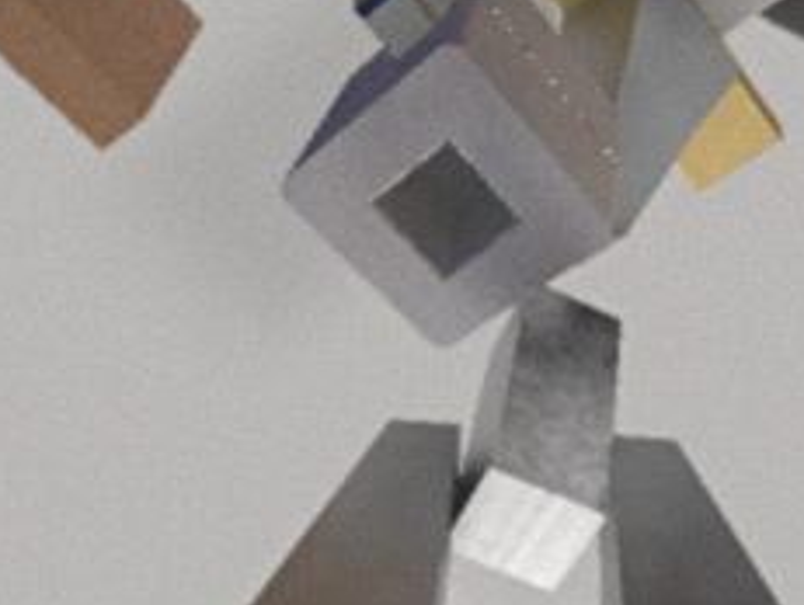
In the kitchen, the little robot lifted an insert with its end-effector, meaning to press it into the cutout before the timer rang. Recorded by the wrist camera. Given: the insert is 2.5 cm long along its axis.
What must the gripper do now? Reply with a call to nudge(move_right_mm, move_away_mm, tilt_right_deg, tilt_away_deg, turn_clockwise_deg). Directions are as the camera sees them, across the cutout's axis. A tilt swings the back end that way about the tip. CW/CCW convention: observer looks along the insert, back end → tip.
nudge(-11.8, -7.3, 0, 1, 26)
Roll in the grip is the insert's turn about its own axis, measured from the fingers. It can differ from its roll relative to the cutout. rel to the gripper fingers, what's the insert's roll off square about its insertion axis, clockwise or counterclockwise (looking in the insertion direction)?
clockwise
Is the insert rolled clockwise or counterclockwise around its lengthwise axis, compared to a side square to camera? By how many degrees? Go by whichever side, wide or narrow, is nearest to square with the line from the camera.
18° clockwise
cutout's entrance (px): [445, 212]
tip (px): [554, 336]
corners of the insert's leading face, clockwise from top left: [530, 278], [621, 319], [577, 390], [490, 352]
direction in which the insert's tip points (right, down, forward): [0.10, -0.64, 0.76]
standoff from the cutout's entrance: 4 mm
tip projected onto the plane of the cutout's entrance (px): [558, 313]
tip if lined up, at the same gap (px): [438, 234]
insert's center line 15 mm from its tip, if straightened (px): [538, 446]
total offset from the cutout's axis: 14 mm
